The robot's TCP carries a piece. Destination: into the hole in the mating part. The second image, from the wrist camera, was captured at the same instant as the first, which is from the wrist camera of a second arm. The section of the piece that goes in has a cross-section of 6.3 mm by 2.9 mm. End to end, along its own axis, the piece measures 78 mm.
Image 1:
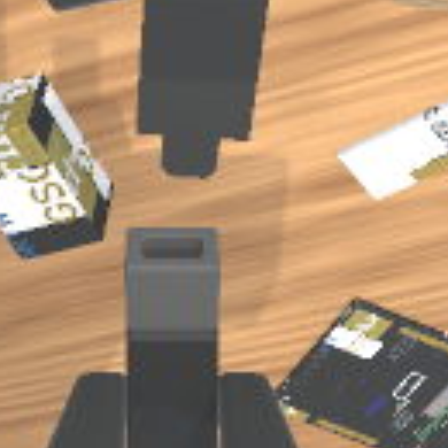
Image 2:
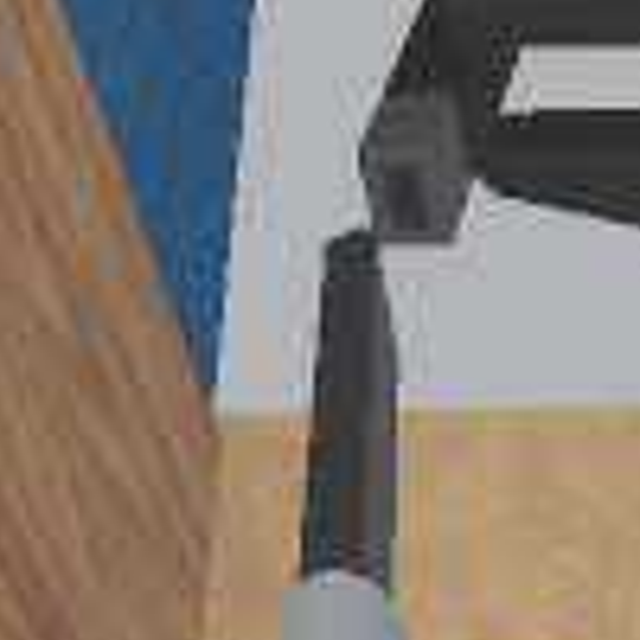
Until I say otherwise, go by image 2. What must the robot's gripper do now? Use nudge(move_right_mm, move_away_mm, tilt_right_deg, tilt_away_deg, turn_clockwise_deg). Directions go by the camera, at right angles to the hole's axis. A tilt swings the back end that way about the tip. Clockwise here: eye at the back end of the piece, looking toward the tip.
nudge(1.5, 1.2, -10, 10, -2)

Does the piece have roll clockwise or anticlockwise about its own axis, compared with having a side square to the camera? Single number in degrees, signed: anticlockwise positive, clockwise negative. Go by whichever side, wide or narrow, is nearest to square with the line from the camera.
11

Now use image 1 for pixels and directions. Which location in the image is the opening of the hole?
(172, 246)

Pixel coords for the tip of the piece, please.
(187, 170)

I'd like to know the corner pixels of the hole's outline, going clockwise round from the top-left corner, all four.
(141, 235), (203, 235), (203, 256), (140, 256)

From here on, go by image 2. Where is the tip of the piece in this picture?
(364, 250)

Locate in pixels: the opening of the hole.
(403, 200)

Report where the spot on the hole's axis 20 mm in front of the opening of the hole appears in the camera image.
(348, 340)

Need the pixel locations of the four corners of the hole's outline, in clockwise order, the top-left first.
(376, 167), (416, 166), (430, 232), (391, 233)

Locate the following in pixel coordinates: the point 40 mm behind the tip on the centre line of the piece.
(349, 552)

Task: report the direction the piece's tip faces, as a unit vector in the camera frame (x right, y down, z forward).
[0.02, -0.32, 0.95]

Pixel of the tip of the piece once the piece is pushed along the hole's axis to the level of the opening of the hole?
(391, 184)

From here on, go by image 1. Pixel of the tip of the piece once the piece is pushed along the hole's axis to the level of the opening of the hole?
(187, 241)

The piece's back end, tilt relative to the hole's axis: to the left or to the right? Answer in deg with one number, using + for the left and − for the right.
-4

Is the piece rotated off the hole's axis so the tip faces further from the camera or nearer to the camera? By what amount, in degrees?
Further, 14 deg

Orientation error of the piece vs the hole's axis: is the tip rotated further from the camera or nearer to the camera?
Further
